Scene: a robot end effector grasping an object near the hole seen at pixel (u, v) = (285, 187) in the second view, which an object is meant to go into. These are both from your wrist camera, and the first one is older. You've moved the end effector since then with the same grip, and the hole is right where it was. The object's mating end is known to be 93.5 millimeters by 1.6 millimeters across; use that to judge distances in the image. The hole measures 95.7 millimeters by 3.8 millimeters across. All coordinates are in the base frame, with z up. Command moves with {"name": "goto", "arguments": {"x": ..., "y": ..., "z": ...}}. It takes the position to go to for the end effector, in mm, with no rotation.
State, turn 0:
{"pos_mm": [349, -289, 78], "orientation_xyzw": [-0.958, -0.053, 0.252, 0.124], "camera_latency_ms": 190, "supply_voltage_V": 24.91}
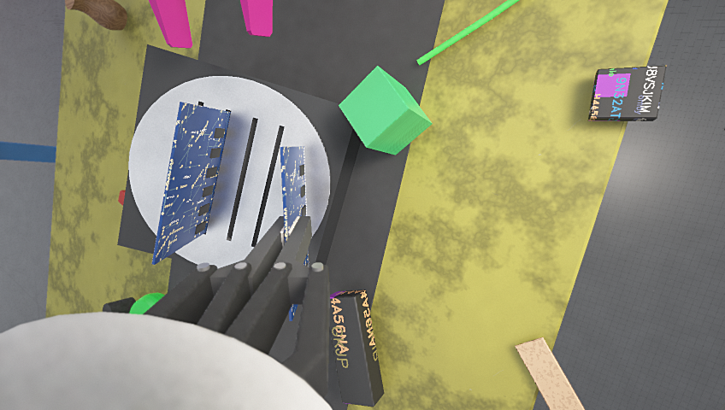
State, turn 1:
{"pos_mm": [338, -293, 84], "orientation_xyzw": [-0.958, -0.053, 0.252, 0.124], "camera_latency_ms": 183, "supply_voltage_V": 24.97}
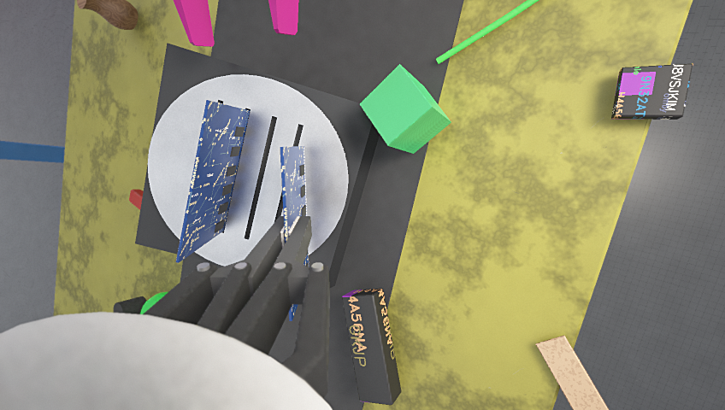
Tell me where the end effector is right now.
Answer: [338, -293, 84]
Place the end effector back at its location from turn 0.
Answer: {"name": "goto", "arguments": {"x": 349, "y": -289, "z": 78}}
